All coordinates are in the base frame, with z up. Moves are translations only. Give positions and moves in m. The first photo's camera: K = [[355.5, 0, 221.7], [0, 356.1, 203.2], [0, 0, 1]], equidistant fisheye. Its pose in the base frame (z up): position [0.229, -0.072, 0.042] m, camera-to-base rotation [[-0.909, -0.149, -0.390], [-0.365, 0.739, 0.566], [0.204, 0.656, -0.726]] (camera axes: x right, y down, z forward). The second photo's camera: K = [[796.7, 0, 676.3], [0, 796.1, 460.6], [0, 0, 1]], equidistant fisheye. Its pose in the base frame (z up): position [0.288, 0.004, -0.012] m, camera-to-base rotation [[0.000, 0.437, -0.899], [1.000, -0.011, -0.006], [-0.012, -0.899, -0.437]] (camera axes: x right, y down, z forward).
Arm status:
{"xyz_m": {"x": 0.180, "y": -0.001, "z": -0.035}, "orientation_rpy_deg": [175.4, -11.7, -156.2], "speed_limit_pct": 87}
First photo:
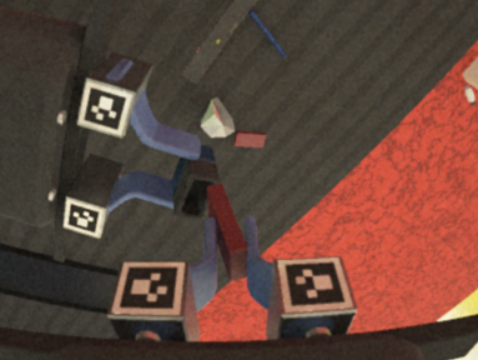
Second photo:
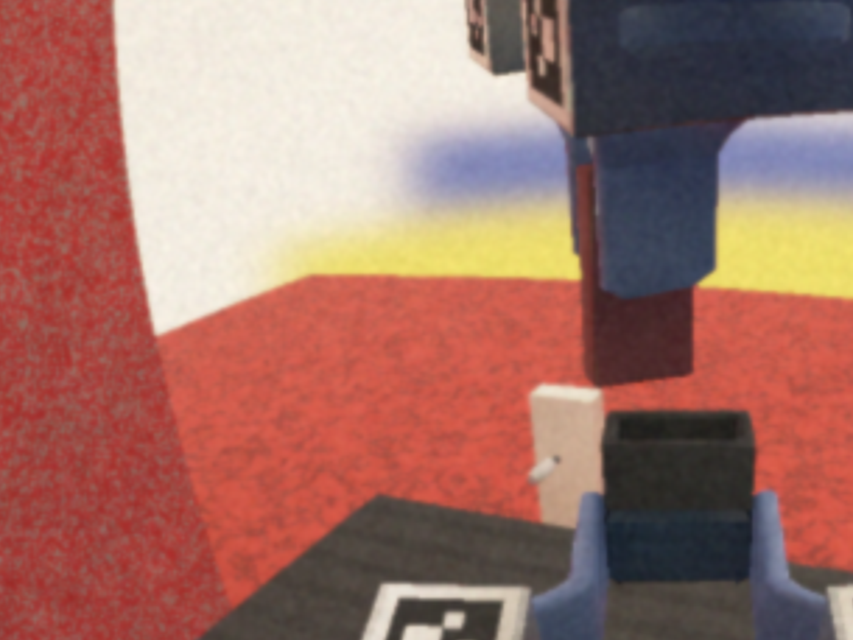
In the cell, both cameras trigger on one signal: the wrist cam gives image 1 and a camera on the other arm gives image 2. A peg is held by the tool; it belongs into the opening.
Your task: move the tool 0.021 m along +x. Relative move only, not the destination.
{"x": 0.021, "y": 0.000, "z": 0.000}
